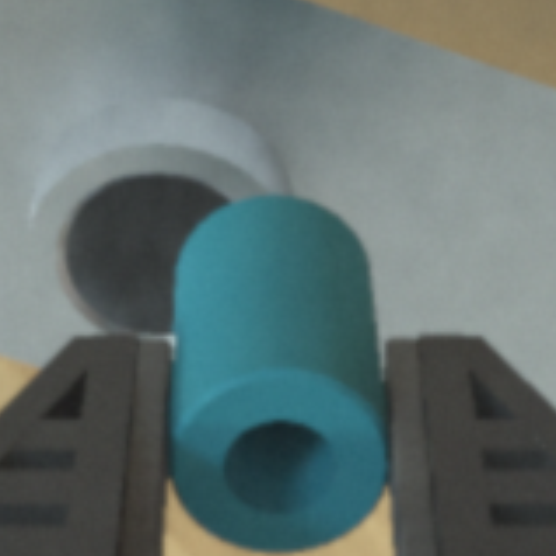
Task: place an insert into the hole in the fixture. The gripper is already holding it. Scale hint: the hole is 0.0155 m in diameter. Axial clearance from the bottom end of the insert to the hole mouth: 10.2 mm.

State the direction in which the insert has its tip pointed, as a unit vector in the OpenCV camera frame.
[-0.02, -0.53, 0.85]
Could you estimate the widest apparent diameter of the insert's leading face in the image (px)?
195
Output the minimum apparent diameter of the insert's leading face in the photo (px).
169
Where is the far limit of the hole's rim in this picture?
(159, 340)
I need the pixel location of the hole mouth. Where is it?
(160, 261)
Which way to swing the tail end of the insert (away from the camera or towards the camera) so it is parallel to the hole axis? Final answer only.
Away
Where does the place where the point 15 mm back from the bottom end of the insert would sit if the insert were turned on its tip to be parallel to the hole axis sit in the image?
(273, 404)
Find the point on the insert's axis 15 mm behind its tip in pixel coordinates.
(277, 389)
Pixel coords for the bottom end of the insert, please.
(273, 281)
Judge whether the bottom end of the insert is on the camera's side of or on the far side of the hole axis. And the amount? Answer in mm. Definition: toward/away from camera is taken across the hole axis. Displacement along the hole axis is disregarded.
5.4 mm to the camera's side
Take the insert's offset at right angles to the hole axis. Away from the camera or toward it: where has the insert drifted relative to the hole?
Toward it
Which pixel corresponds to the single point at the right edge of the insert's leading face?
(370, 285)
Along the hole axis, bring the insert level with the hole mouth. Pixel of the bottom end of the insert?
(273, 208)
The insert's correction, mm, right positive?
-8.7 mm
